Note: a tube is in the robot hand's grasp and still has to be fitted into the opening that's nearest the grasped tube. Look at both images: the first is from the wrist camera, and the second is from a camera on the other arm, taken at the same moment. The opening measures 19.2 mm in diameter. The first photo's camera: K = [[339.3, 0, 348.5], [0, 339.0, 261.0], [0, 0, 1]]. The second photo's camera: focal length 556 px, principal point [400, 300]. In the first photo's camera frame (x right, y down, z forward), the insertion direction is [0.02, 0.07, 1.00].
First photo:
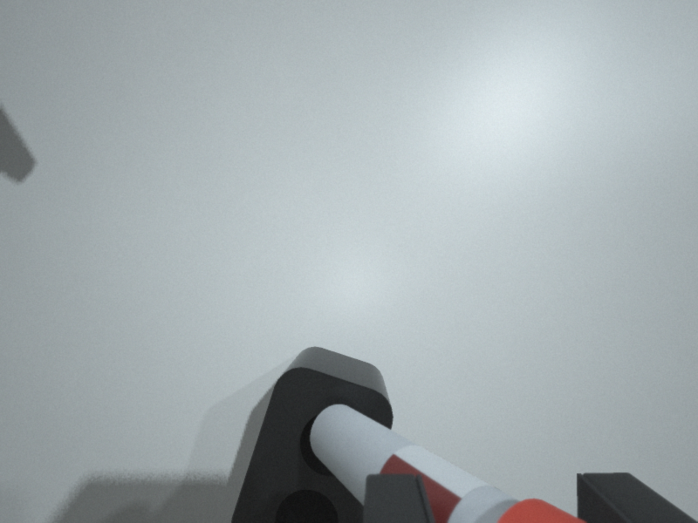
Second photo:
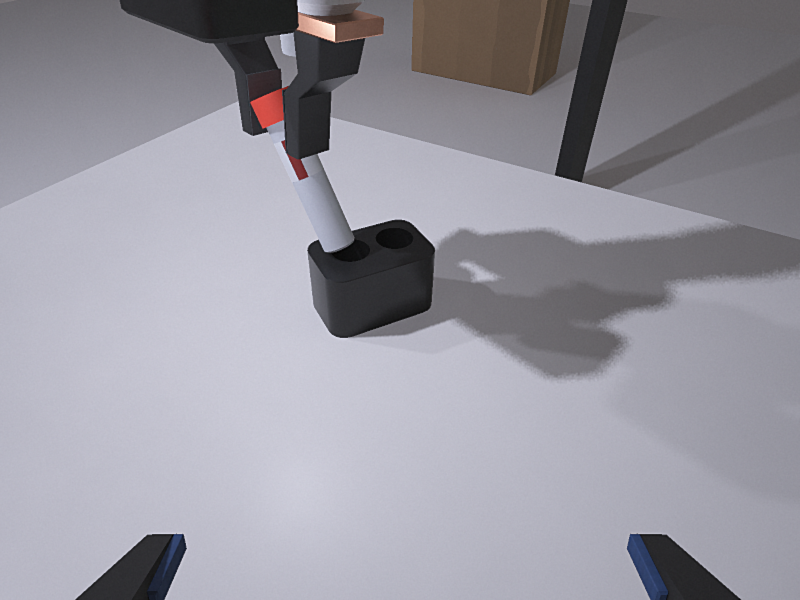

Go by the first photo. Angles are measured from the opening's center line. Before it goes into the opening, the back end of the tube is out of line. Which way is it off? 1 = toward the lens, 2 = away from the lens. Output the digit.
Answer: 1
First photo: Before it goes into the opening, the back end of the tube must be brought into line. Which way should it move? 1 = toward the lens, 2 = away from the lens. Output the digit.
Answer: 2
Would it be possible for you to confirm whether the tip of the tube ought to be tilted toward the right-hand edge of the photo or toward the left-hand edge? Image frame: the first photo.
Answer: It ought to be tilted toward the right-hand edge.
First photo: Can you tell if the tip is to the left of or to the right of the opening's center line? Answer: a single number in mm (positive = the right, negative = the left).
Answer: 0.6
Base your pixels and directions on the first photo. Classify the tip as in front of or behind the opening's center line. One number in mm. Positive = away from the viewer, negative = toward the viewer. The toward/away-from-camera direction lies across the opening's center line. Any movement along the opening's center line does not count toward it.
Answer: -5.4
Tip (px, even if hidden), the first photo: [334, 432]
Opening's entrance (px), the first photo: [331, 443]
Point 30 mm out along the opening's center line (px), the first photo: [321, 508]
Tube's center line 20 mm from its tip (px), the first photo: [368, 457]
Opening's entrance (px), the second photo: [350, 250]
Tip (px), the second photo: [340, 245]
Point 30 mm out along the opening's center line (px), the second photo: [347, 196]
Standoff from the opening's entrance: 4.4 mm
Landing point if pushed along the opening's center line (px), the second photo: [340, 253]
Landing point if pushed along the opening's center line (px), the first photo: [335, 425]
